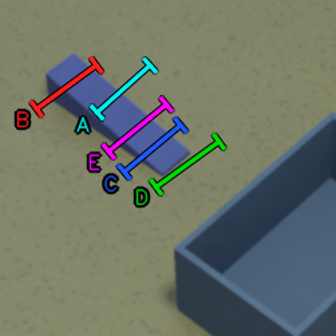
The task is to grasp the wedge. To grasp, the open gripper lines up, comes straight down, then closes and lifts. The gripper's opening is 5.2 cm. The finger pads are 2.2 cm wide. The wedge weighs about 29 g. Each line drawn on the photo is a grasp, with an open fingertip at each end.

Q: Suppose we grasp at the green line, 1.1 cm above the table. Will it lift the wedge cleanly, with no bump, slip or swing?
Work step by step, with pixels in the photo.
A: Open fingertips: (156, 187) and (219, 141)
Way in: clear.
Between the pads: nothing. They close 0.8 cm short of it.
Answer: No
